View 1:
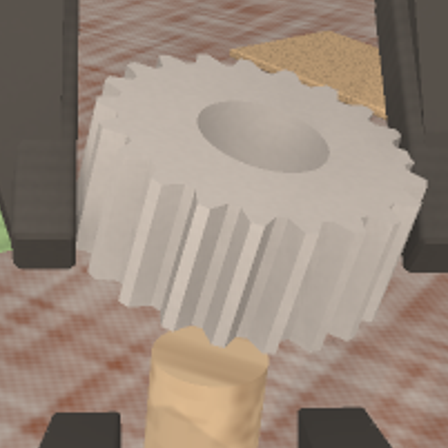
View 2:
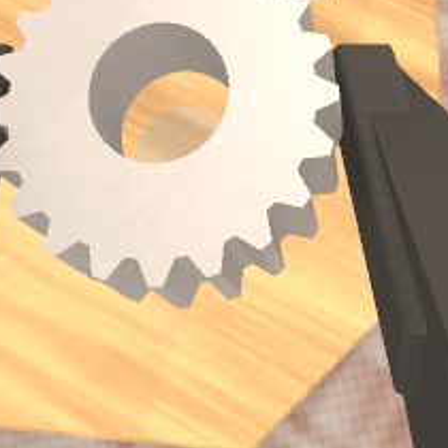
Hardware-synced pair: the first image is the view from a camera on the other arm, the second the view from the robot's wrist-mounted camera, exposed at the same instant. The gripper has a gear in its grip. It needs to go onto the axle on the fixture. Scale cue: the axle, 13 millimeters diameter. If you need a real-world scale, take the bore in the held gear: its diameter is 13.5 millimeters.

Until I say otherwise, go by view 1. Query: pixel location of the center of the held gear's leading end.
(227, 249)
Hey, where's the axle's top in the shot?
(210, 355)
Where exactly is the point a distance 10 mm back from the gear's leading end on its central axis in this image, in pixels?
(252, 169)
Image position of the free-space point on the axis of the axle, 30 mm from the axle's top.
(237, 99)
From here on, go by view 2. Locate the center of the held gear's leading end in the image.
(183, 132)
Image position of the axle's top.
(189, 162)
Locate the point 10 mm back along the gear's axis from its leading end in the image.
(165, 103)
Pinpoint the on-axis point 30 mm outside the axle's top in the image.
(184, 123)
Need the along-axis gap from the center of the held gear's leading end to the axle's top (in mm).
13.8 mm
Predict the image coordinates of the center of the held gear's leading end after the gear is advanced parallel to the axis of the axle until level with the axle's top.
(185, 149)
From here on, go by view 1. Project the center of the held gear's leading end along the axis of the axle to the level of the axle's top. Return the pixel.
(215, 362)
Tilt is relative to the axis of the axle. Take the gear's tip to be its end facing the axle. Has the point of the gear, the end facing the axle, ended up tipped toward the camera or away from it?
Away from it
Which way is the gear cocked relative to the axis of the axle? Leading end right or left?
Left
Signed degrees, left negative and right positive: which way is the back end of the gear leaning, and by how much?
+10°
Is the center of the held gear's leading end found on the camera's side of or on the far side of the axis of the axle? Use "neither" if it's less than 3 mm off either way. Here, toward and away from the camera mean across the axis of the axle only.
neither
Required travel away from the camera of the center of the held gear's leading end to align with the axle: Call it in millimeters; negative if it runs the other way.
+1.4
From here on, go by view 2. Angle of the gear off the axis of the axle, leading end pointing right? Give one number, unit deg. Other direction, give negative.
+9
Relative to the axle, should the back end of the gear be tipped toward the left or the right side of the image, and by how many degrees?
Toward the right side, 9 degrees
